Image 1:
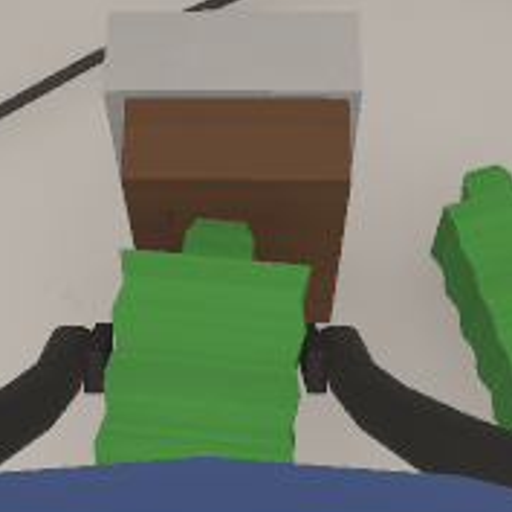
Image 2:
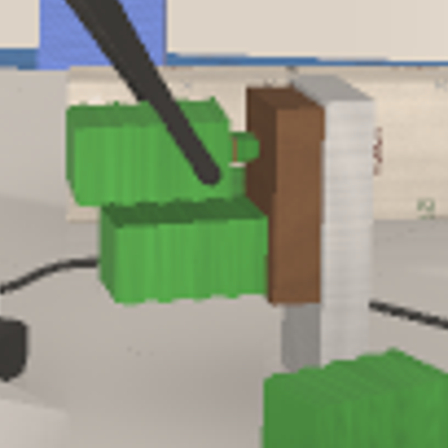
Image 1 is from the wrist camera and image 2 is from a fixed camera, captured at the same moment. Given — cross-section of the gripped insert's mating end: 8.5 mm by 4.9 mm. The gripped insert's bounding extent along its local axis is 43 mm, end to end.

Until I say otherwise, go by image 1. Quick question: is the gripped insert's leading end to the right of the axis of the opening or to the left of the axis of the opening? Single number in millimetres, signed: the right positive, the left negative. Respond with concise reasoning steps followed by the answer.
Tip at (221, 226), opening at (209, 222)
Gap along the axis ≈ 0.4 mm
Pushed straight in, it lands at (221, 223)
Its miss has a component of 11.8 px to the right
Scale that way ≈ 8.02 px/mm
Offset = 11.8 / 8.02 = 1.5 mm
Answer: 1.5
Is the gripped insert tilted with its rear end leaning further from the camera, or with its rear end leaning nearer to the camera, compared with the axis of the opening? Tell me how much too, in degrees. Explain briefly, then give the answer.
If it were straight, the gripped insert would be seen about 64° from end-on
It's seen about 66° from end-on
Its rear end leans 66 - 64 = 2° further from the camera, so its tip points nearer to the camera
Answer: 2° further
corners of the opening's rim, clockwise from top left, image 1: (169, 211), (248, 212), (248, 233), (172, 232)
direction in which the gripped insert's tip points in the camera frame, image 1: [0.10, -0.94, 0.33]
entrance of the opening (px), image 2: (256, 143)
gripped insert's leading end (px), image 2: (256, 145)
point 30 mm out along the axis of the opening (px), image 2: (129, 149)
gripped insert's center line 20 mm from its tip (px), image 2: (170, 149)
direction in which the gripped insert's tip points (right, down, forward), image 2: [0.97, -0.02, 0.24]
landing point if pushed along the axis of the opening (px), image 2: (257, 145)
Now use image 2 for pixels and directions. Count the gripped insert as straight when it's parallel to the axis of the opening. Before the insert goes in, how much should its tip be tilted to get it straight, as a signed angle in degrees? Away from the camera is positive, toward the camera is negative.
+5°
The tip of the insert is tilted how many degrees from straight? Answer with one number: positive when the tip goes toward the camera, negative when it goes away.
+5°
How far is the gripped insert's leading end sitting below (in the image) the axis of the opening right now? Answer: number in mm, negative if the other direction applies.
0.4
